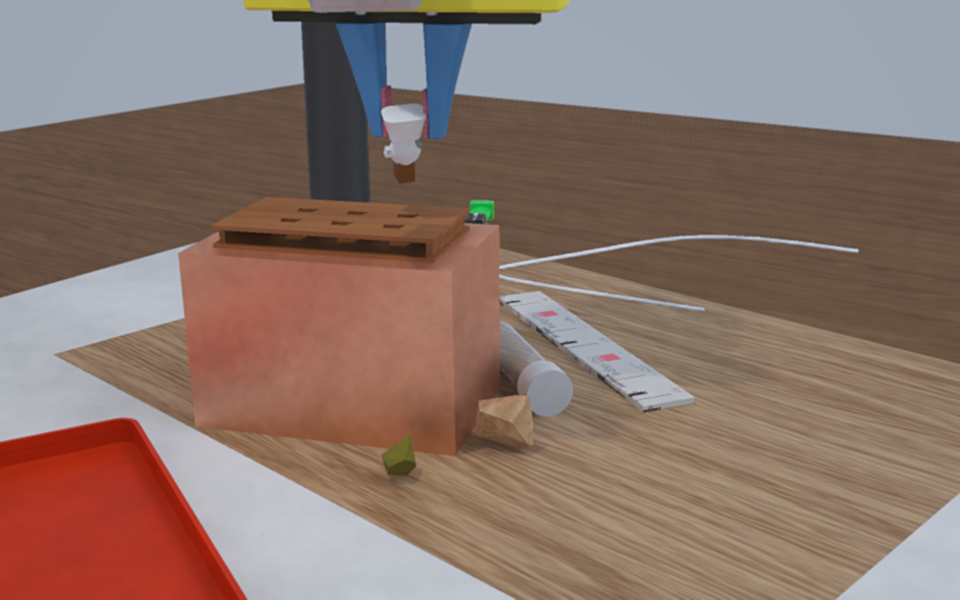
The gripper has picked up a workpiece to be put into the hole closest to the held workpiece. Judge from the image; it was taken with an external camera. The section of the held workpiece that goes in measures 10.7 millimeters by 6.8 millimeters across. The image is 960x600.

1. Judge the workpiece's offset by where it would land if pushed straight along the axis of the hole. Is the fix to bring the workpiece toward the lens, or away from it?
Toward the lens, 3 mm.

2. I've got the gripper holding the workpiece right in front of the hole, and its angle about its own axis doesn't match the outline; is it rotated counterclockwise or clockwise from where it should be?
It's rotated 29.6° counterclockwise from where it should be.

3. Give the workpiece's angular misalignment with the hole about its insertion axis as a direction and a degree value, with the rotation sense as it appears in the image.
anticlockwise 29.6 deg

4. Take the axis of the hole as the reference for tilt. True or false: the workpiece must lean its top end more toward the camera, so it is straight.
False

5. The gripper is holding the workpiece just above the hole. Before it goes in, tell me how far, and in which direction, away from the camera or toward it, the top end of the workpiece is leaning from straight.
23.2 degrees, toward the camera

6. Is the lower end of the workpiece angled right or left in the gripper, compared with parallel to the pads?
left
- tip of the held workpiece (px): (405, 179)
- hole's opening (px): (407, 215)
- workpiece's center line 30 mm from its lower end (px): (404, 127)
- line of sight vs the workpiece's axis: 54.6°
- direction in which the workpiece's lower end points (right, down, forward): [-0.02, 0.75, 0.66]
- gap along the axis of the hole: 18 mm
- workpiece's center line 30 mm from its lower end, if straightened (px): (403, 118)
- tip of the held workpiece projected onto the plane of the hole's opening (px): (406, 214)
